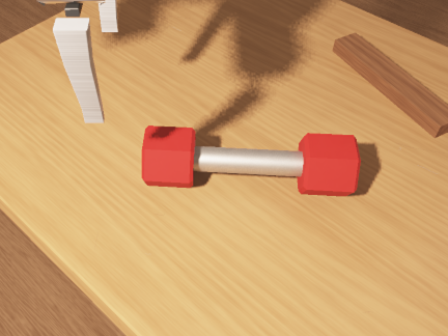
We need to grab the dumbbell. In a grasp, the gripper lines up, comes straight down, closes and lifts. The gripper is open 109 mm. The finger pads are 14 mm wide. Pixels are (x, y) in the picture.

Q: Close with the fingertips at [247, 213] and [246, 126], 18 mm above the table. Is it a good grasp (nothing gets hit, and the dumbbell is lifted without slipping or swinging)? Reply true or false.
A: true
